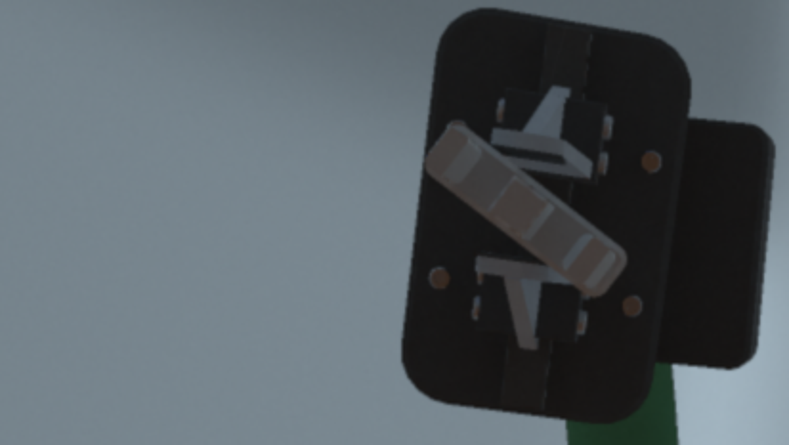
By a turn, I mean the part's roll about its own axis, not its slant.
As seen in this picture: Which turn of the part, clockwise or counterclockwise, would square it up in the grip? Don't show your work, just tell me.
Counterclockwise
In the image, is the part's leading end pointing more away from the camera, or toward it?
Toward
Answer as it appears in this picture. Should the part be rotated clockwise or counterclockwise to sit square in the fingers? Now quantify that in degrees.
30 degrees counterclockwise
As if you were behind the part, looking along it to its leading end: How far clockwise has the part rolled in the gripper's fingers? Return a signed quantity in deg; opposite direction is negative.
-30
